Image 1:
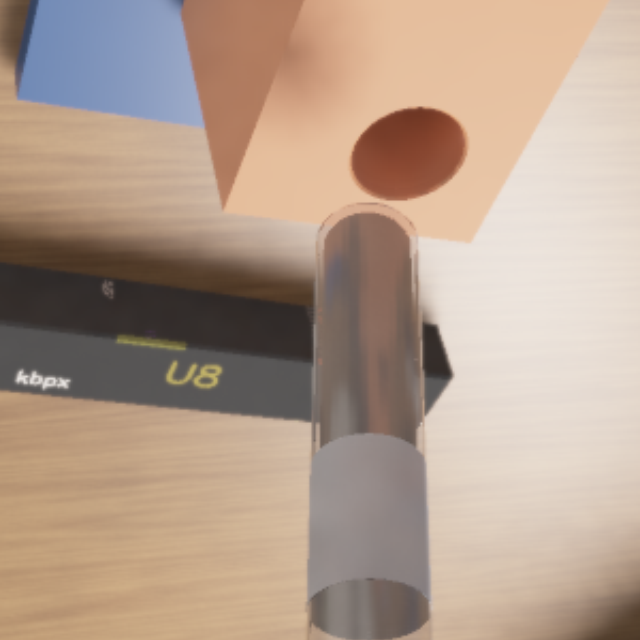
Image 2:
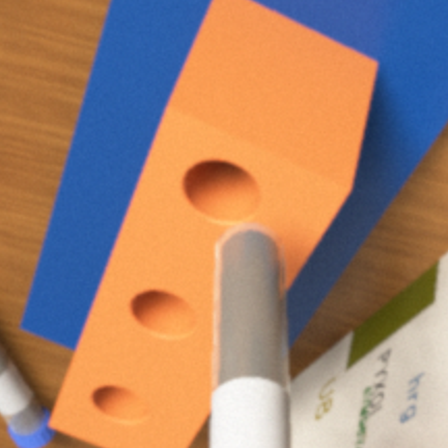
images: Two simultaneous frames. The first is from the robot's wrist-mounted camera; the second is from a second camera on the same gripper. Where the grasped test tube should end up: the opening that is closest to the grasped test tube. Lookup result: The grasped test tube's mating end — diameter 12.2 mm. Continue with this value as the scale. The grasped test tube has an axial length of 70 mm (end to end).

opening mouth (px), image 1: [408, 155]
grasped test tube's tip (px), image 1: [367, 235]
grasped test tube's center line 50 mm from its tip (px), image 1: [369, 595]
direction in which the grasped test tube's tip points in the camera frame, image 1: [-0.01, -0.80, 0.60]
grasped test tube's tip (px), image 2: [250, 245]
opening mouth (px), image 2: [221, 193]
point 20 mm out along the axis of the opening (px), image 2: [196, 267]
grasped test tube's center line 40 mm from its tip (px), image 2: [250, 430]
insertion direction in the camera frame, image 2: [0.19, -0.78, 0.60]
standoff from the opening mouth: 13 mm
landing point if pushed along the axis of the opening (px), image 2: [263, 199]
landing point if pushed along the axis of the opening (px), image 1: [346, 164]

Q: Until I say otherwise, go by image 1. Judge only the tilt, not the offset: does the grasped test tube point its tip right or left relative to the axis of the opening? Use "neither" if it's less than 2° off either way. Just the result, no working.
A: right

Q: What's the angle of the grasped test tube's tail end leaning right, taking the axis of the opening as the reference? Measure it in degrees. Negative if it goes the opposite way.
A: -11

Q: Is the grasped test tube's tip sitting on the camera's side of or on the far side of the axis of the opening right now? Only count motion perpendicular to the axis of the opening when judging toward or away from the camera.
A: camera's side

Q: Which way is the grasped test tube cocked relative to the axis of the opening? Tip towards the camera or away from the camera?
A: away

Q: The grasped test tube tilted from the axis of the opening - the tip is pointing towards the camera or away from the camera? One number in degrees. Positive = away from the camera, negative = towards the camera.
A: 4

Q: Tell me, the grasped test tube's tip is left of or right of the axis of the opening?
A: left

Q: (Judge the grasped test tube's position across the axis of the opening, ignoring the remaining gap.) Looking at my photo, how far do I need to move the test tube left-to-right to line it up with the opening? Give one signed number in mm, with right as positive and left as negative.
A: +8 mm
